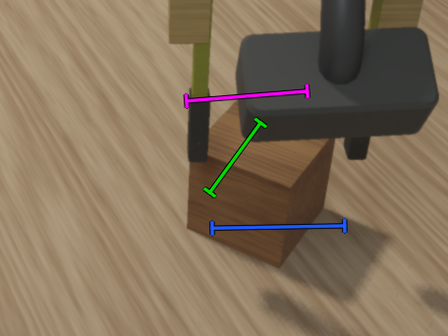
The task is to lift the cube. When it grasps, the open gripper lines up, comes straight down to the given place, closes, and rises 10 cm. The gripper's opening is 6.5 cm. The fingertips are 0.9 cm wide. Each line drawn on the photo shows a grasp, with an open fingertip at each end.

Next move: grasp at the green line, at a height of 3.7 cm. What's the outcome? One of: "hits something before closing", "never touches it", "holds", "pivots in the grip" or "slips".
holds
